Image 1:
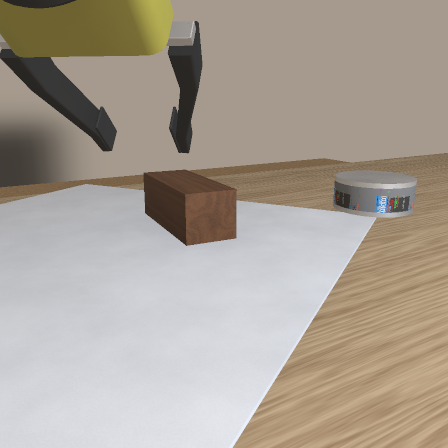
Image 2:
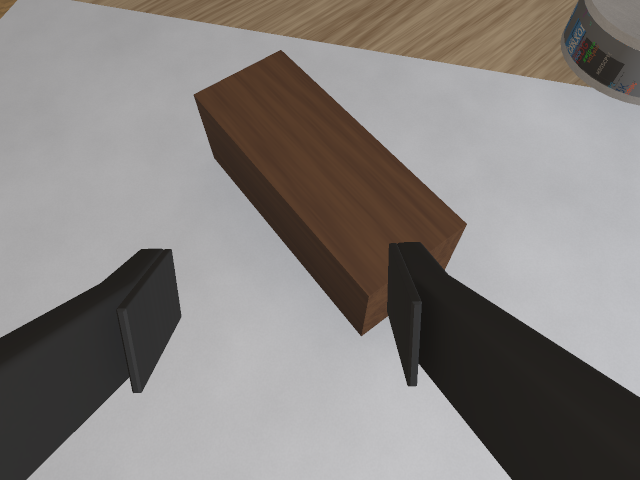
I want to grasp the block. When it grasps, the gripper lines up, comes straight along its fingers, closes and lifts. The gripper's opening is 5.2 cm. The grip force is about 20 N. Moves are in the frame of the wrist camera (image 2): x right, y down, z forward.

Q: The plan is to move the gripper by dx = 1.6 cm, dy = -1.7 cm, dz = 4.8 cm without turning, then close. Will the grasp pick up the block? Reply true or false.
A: false

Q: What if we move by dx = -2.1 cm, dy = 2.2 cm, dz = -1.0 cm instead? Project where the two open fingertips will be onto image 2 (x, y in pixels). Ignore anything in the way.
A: (71, 385) and (300, 380)

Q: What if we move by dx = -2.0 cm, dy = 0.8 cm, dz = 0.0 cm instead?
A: (95, 313) and (306, 308)
